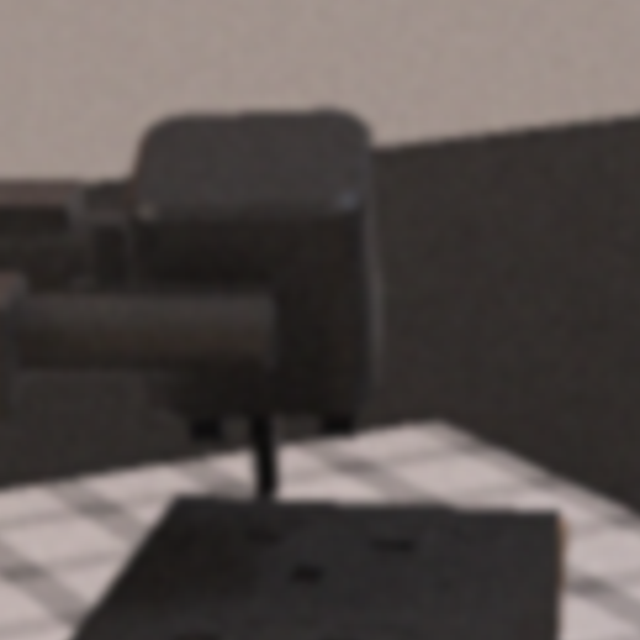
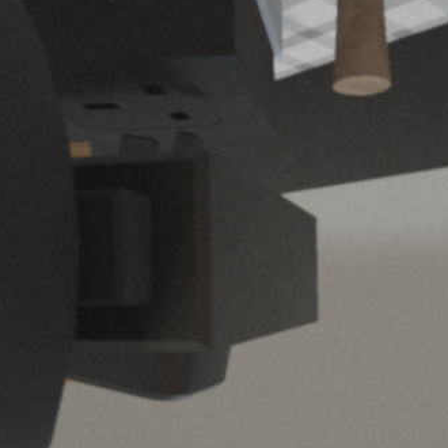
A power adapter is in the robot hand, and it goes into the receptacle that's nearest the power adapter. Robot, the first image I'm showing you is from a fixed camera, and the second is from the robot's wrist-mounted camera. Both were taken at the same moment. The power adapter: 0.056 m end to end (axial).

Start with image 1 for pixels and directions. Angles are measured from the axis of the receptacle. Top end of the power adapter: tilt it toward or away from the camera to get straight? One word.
away
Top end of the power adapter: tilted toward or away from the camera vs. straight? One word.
toward
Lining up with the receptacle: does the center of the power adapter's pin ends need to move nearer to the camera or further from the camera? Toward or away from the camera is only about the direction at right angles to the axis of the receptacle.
nearer
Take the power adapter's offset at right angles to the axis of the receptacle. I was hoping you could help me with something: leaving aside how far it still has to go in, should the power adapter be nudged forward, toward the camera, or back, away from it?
forward
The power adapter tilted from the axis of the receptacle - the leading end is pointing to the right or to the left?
right
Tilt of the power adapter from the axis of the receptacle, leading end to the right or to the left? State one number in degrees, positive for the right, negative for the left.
2
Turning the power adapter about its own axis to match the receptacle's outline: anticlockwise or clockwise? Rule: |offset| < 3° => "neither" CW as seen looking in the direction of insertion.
clockwise
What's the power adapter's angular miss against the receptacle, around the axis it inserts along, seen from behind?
7 degrees counterclockwise
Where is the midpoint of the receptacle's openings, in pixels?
(315, 559)
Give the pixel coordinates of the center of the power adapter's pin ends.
(270, 464)
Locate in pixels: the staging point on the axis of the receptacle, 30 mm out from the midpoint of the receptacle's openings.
(312, 382)
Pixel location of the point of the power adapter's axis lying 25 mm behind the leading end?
(261, 330)
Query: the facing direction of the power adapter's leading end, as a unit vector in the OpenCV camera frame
[0.10, 0.91, 0.41]
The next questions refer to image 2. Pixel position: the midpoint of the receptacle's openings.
(129, 105)
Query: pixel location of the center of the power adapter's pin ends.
(170, 142)
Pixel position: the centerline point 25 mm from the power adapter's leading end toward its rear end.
(150, 246)
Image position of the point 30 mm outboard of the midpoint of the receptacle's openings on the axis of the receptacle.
(132, 224)
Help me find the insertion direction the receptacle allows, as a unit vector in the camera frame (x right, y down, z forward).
[-0.02, -1.00, -0.01]
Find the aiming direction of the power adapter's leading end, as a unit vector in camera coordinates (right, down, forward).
[0.19, -0.98, -0.02]
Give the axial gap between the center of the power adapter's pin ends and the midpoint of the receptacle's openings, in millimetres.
11.9
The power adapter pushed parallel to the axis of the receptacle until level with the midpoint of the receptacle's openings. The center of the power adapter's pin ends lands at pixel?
(169, 91)
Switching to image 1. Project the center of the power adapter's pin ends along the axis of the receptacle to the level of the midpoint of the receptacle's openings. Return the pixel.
(272, 532)
